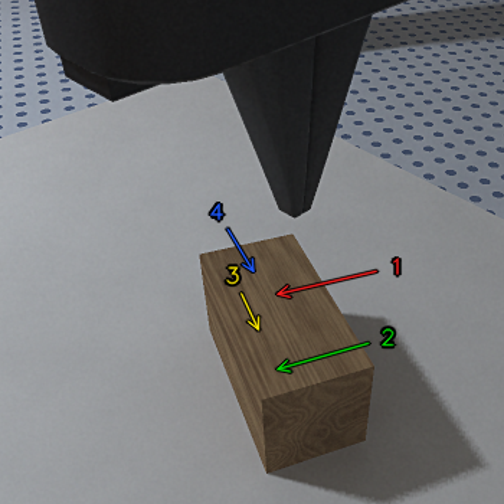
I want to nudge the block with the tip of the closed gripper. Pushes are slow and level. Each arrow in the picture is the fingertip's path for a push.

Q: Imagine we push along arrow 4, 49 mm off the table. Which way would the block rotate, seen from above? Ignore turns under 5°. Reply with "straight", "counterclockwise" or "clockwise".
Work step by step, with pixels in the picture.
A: The push goes from (227, 229) to (253, 271).
In the picture, it goes mostly down.
The center of mass is at (280, 345). Projected to the push's height, it's at (279, 312).
The push's line passes through the center of mass.
Pushing down, through the center of mass, slides it with almost no turn.
Answer: straight
